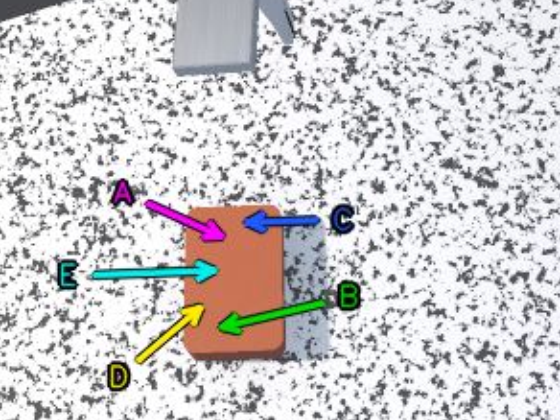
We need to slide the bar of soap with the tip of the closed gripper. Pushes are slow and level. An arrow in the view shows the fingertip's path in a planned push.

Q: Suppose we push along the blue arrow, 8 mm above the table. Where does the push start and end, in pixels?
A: From (315, 220) to (247, 222)

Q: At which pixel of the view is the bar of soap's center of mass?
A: (235, 282)

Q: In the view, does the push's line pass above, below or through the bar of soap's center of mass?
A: Above it

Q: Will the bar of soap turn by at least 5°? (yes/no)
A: yes
